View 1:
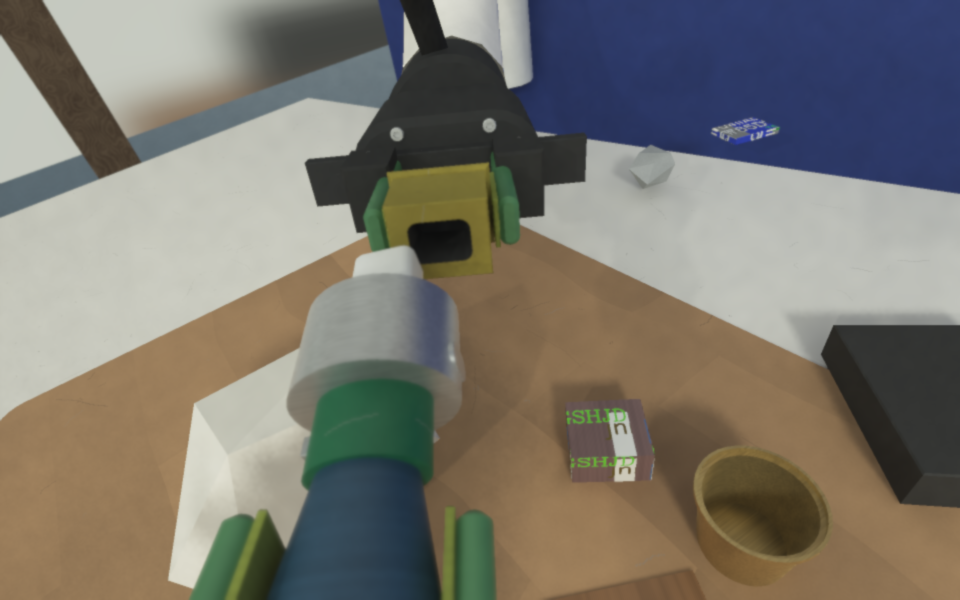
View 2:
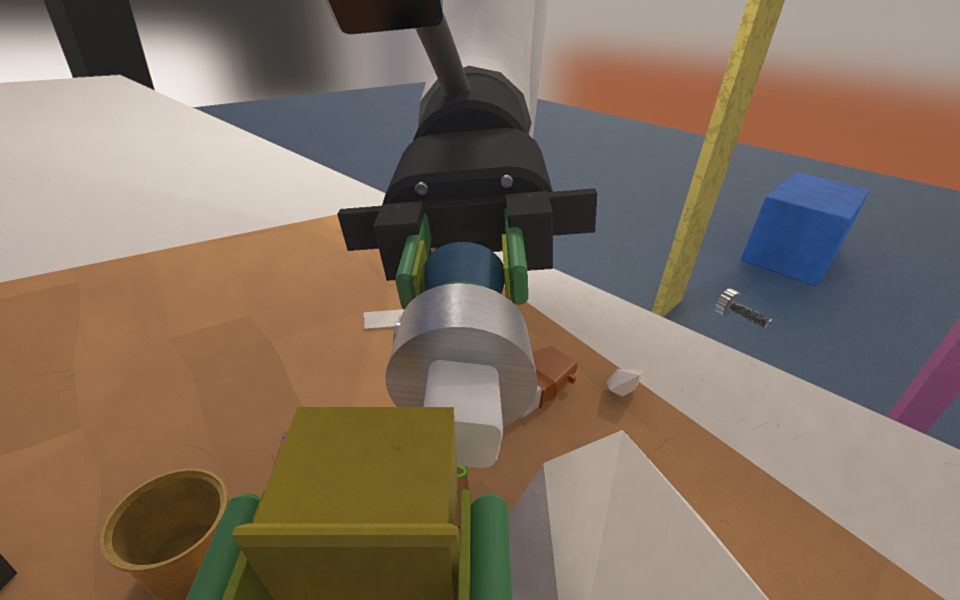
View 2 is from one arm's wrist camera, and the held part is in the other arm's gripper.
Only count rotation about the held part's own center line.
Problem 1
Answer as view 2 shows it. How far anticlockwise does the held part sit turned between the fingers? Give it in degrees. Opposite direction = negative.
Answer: -13
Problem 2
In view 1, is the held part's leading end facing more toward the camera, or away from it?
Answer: Away
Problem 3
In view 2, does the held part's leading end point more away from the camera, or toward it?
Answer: Toward
